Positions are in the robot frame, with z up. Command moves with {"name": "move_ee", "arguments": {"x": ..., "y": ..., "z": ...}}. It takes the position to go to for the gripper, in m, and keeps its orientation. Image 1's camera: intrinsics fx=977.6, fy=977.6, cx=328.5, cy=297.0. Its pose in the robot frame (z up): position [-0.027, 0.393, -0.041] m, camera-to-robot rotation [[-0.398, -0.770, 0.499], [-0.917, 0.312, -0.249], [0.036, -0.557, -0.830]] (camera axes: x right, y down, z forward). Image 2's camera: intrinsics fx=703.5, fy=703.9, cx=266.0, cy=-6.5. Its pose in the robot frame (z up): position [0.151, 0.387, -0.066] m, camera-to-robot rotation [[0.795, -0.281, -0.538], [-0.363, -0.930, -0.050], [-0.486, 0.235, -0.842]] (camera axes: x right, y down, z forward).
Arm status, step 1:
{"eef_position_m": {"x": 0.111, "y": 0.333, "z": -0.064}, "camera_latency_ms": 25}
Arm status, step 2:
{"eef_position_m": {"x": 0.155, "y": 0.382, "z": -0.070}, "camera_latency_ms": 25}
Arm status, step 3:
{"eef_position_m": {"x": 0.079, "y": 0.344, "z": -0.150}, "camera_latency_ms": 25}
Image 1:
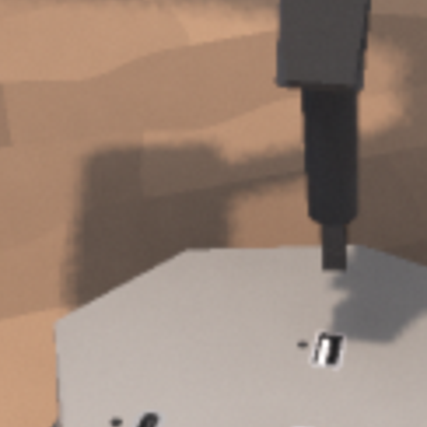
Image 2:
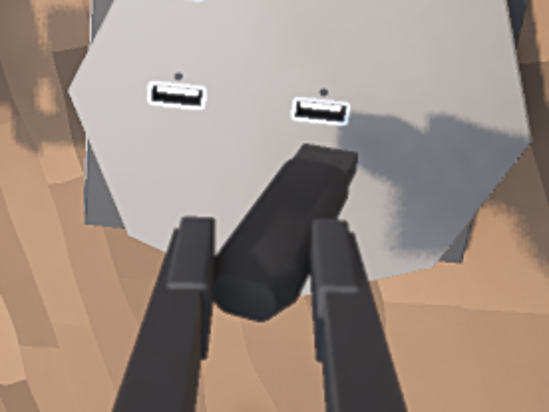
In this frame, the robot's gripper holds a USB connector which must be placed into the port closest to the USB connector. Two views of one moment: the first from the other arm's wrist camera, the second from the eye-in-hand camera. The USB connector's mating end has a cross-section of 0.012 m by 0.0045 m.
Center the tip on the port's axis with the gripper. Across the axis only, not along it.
{"name": "move_ee", "arguments": {"x": 0.078, "y": 0.343, "z": -0.150}}

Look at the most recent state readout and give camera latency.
25 ms
